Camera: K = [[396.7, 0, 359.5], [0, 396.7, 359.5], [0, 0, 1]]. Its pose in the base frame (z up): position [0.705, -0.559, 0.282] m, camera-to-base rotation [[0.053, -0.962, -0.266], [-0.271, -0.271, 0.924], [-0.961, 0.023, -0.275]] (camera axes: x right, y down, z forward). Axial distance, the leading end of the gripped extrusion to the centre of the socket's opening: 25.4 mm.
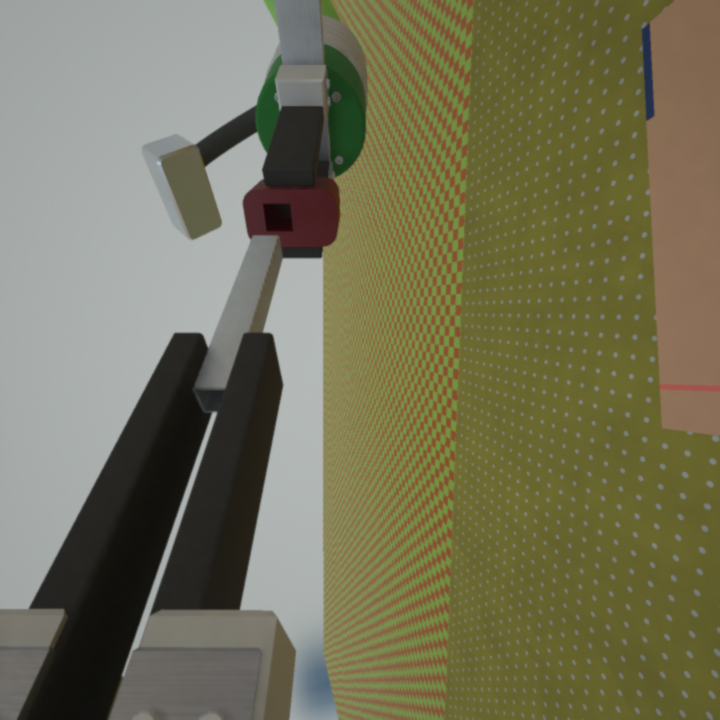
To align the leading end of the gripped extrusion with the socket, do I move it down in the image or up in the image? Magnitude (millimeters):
up, 4.2 mm
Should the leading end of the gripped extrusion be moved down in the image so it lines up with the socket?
no
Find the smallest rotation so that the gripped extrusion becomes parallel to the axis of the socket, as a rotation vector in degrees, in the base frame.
[0, 3, 11]
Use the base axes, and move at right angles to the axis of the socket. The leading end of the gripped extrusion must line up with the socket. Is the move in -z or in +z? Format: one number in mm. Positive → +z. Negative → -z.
0.7
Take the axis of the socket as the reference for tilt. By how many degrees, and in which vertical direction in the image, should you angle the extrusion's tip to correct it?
12° down
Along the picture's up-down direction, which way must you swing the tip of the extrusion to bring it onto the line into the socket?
Downward
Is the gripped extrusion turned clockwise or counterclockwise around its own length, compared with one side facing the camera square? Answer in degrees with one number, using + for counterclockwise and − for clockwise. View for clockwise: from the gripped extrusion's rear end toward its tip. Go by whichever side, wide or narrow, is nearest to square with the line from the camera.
25
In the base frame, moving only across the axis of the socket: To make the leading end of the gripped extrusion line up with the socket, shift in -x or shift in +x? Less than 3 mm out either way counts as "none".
+x
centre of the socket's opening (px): (278, 217)
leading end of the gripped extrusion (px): (267, 247)
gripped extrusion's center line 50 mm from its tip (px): (237, 339)
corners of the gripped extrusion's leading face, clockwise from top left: (251, 235), (279, 235), (283, 259), (257, 259)
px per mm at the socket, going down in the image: 2.5
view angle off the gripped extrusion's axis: 33°
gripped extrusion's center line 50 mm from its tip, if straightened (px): (231, 309)
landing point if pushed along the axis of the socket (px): (279, 227)
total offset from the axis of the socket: 4.2 mm
